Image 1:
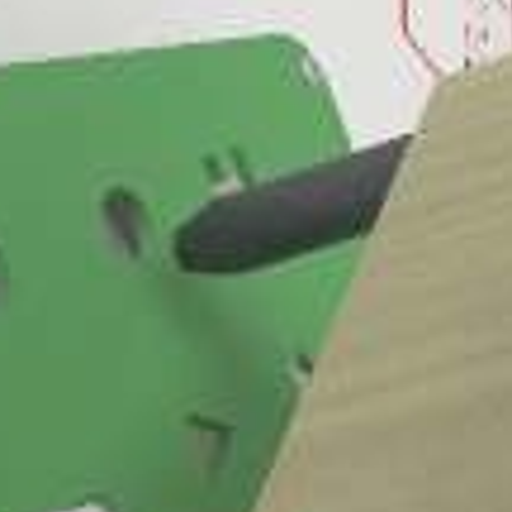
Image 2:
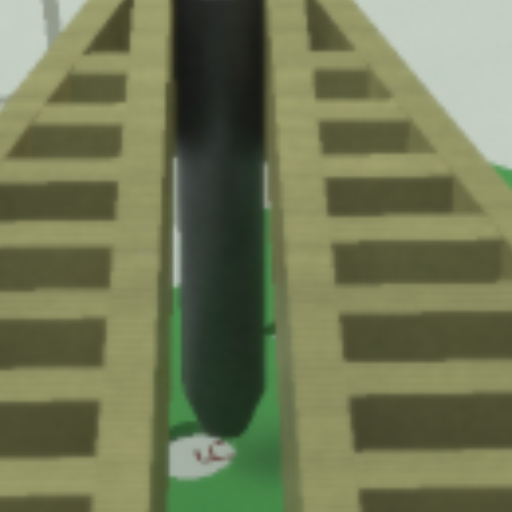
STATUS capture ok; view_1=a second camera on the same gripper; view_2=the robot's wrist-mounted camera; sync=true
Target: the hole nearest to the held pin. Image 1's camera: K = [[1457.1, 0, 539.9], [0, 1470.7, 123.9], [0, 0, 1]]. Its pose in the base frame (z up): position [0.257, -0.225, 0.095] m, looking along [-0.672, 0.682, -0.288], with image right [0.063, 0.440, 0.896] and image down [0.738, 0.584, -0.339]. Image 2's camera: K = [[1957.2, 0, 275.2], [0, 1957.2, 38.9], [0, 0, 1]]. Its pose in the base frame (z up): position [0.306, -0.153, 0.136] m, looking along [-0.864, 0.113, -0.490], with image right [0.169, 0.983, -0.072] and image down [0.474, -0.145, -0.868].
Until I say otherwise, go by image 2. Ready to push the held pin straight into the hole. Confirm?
Not yet. Tilt the held pin's tail end 4 degrees left, pivoting on its tip. Move the held pin 3.0 mm left and 2.3 mm away from the camera. Then slide it straight in.
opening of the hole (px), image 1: (129,227)
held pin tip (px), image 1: (184,250)
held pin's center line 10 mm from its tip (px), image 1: (283,218)
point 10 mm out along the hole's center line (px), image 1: (221,190)
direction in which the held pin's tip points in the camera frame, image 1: [-0.93, 0.30, 0.23]
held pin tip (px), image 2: (224,424)
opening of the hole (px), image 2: (193,449)
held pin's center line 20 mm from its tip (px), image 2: (222,229)
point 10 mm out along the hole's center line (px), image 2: (182,359)
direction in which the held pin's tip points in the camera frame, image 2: [0.00, 0.88, 0.47]
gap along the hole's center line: 4.3 mm
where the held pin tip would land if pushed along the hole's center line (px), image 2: (229,462)
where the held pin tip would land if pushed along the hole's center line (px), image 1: (145,265)
